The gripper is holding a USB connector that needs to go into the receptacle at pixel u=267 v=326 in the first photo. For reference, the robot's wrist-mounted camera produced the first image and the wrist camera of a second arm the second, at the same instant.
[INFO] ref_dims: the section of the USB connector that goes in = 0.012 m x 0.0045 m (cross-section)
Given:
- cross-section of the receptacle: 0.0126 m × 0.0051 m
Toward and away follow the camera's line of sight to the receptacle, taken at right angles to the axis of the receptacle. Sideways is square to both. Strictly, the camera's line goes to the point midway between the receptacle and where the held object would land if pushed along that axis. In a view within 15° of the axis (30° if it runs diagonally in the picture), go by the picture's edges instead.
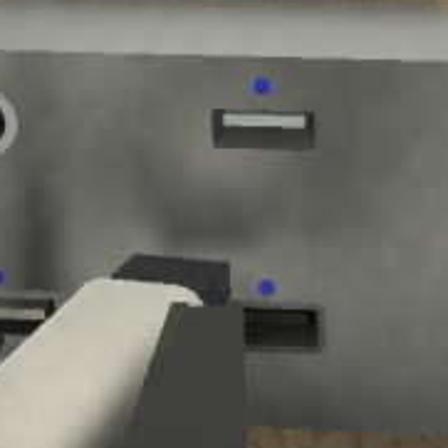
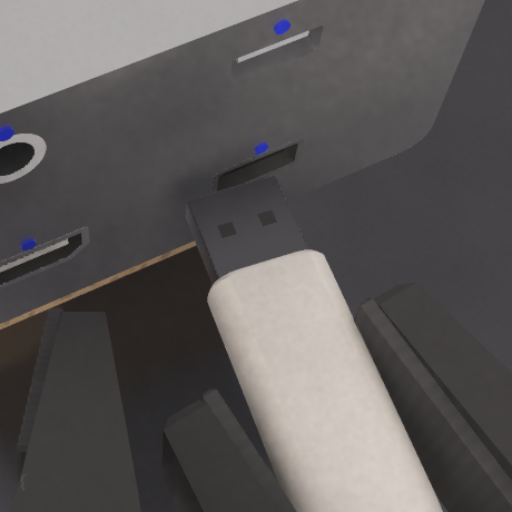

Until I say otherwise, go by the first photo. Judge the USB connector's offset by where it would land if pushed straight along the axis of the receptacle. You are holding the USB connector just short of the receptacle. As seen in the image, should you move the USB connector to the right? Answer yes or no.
Yes
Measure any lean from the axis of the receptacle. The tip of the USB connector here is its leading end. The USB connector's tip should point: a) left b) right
a
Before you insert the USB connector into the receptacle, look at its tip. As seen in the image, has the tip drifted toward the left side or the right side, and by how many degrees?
The right side, 7 degrees
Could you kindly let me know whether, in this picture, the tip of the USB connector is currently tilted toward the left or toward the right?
The tip is tilted toward the right.
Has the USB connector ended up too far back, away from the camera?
No
